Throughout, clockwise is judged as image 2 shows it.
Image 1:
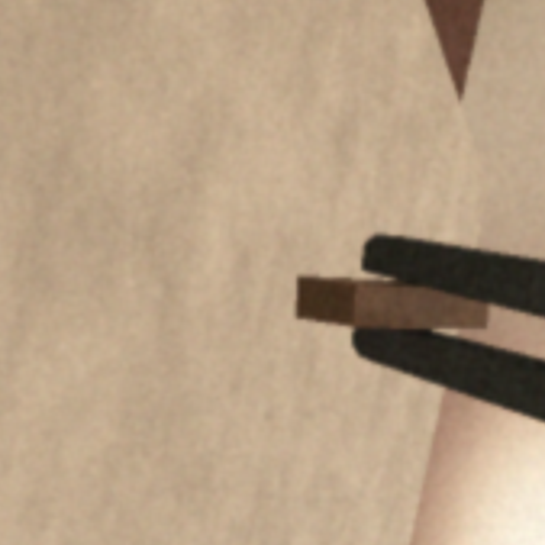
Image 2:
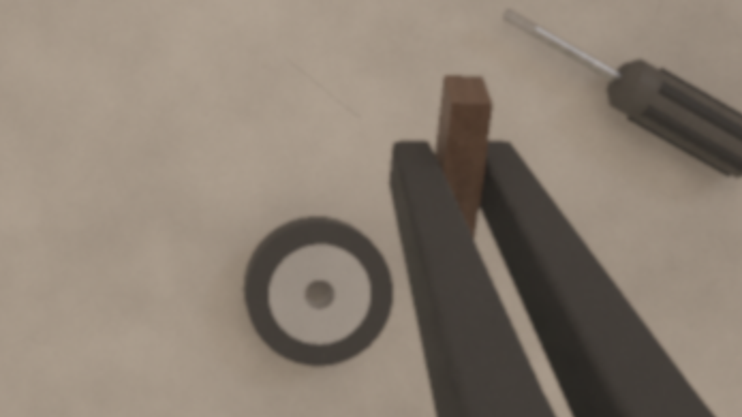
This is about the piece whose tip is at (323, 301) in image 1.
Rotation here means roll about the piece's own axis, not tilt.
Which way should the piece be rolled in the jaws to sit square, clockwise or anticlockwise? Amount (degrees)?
5 degrees anticlockwise
